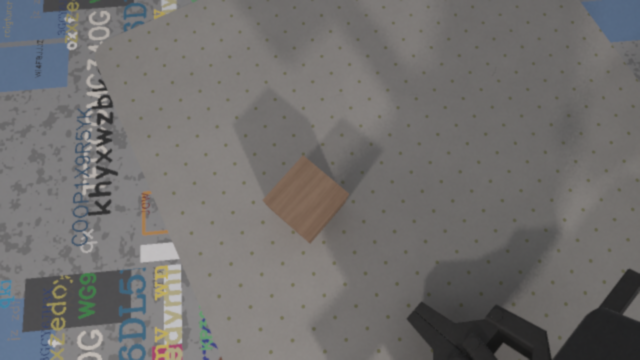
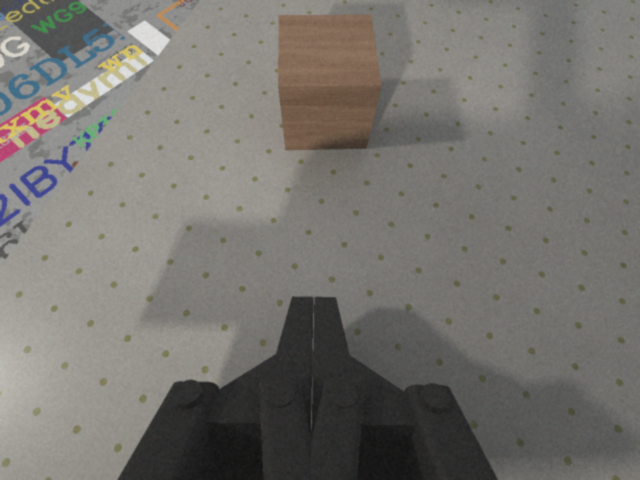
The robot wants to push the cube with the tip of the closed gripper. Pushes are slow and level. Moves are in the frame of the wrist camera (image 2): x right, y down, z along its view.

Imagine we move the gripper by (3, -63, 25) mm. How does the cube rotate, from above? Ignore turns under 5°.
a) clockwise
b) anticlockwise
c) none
c
